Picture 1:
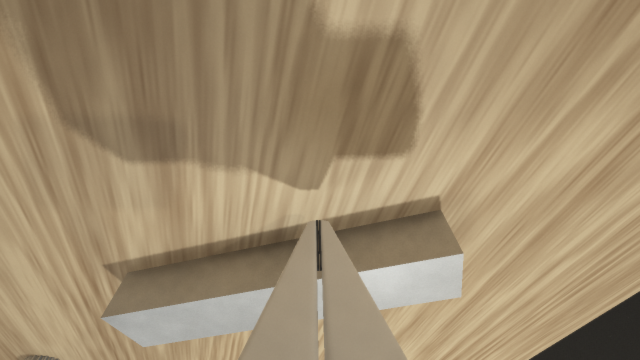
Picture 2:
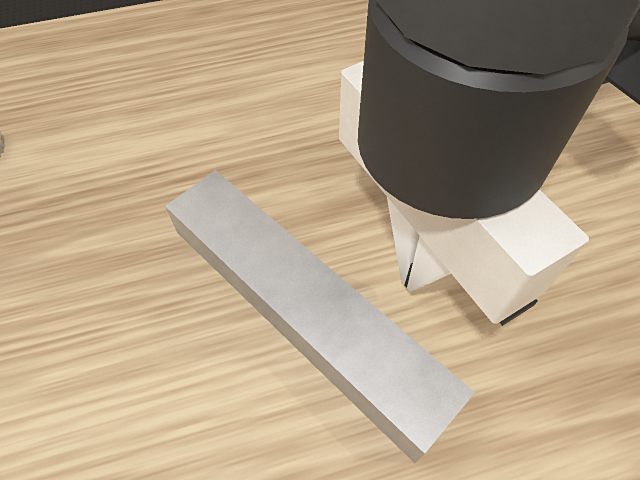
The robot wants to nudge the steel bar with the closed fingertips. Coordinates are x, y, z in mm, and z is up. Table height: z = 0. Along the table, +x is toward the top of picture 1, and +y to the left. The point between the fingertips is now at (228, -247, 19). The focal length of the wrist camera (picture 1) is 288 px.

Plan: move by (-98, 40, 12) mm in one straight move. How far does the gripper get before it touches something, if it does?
About 31 mm

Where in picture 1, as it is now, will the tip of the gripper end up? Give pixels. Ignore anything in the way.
(259, 340)
